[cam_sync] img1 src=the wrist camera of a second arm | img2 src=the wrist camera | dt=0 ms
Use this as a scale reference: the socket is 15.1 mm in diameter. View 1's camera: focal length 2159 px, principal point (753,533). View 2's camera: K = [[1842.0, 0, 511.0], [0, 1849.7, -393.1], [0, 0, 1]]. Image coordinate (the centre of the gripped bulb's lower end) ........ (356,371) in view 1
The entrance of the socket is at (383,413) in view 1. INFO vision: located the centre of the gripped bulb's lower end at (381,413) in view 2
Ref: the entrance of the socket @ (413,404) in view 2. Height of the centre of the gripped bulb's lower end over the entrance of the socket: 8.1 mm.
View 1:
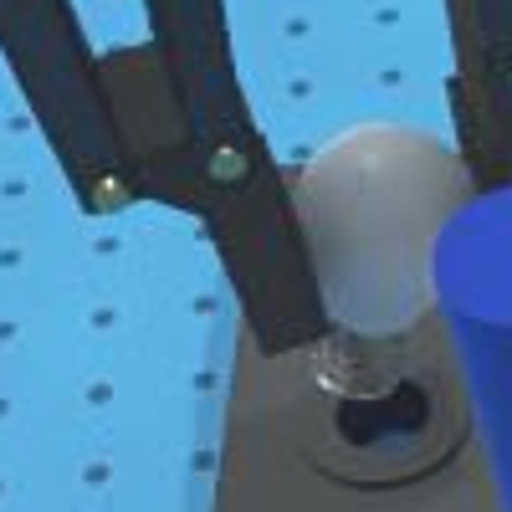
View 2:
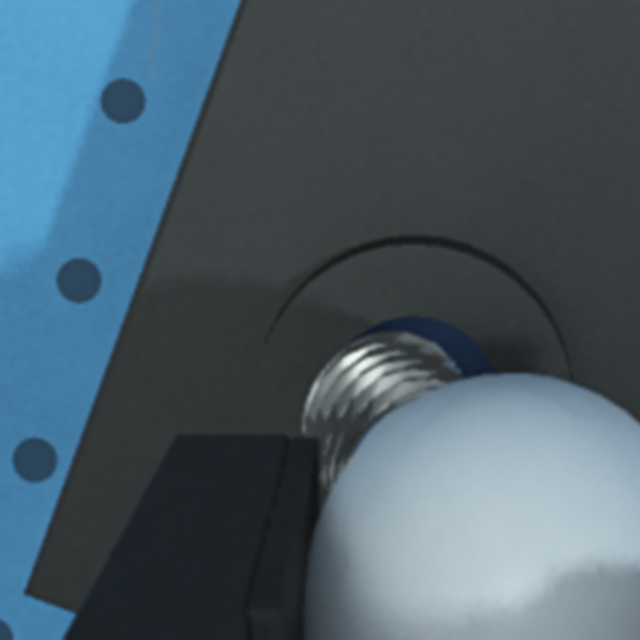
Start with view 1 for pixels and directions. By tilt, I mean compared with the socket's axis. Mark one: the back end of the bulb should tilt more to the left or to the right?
left
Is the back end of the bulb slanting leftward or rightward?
It slants rightward.
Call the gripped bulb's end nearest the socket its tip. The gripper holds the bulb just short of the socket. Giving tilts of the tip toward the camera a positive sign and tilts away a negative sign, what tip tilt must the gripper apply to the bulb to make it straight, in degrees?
-2°
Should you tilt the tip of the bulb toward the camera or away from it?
away
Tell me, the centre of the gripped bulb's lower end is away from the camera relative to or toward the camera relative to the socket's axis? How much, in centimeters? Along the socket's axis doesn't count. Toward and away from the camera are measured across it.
away, 0.3 cm
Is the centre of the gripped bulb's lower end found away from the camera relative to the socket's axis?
yes
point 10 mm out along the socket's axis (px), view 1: (372,371)
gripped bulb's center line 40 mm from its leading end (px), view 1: (399,167)
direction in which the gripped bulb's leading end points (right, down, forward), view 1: [-0.28, 0.67, 0.68]
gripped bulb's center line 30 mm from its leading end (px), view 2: (508,595)
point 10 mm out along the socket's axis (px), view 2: (406,458)
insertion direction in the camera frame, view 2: [0.00, 0.00, 1.00]
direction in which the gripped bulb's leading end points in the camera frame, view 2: [-0.34, 0.01, 0.94]
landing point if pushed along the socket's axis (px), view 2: (388,372)
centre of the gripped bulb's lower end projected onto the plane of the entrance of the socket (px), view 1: (365,404)
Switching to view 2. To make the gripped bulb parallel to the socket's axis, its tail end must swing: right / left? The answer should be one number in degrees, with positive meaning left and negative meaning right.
20
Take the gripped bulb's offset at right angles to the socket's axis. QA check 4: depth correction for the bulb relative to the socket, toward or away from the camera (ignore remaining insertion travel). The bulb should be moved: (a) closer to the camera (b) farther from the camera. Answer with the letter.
b
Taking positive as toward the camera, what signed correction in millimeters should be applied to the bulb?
-2 mm
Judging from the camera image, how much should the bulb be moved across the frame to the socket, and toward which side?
3 mm toward the right
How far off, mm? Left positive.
3 mm
